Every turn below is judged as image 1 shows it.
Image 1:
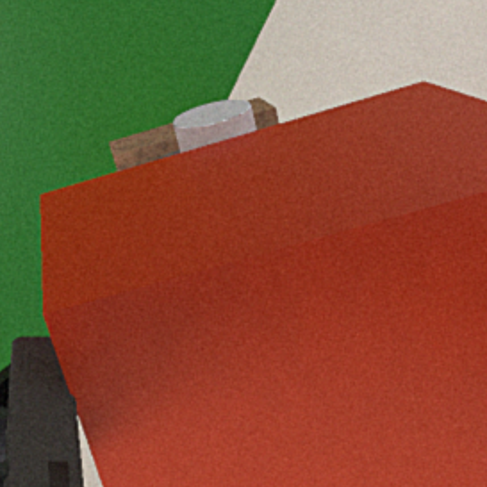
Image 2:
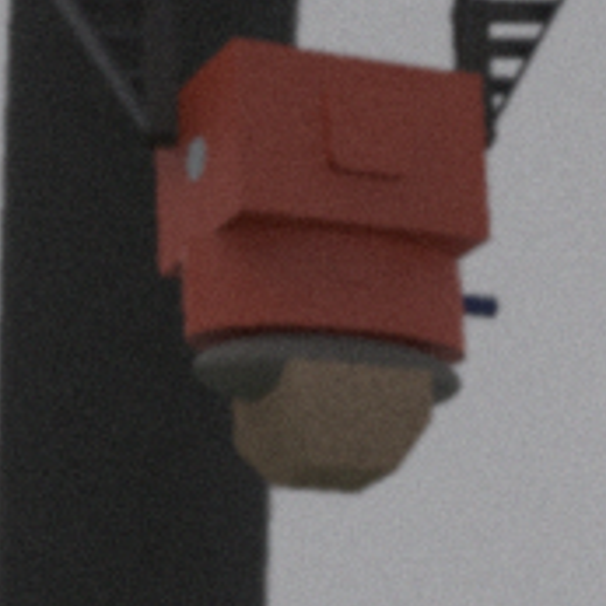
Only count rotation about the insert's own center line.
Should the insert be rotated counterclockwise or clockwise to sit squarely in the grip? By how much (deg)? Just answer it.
17° clockwise
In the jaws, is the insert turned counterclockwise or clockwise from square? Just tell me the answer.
counterclockwise
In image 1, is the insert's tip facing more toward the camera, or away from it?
away
